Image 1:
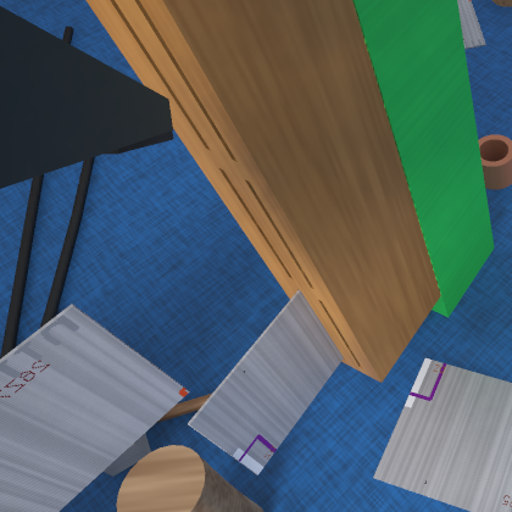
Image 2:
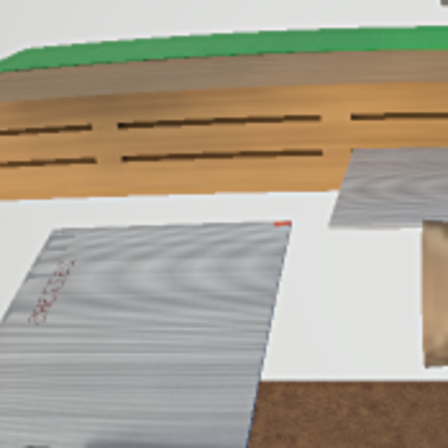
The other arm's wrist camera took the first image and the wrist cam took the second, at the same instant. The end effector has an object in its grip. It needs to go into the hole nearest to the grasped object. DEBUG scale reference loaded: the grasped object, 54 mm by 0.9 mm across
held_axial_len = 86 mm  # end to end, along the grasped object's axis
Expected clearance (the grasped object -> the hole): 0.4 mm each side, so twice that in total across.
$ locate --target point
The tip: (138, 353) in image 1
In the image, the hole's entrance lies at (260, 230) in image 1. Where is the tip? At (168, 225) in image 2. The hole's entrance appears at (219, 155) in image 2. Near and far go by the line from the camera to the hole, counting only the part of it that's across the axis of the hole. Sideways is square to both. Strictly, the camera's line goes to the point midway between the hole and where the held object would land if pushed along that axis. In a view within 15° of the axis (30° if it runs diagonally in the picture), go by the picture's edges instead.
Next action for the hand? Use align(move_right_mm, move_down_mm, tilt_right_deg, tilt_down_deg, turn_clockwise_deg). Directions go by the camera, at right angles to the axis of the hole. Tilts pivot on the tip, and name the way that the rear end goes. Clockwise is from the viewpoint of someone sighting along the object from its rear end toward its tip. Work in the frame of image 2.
align(0.4, -1.5, -2, -11, 0)
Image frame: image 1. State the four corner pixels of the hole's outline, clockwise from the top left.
(219, 169), (224, 171), (292, 278), (288, 276)
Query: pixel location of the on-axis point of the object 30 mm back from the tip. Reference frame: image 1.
(30, 445)
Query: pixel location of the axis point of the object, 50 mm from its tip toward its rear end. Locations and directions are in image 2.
(103, 387)
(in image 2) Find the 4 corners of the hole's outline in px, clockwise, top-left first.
(123, 156), (320, 149), (320, 155), (124, 162)
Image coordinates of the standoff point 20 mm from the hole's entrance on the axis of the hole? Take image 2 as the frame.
(199, 180)
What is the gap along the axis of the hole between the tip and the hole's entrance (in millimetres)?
45.1 mm
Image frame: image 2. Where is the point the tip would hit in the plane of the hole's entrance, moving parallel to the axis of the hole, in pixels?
(218, 161)
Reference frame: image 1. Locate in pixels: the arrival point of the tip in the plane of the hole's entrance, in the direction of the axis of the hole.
(256, 227)
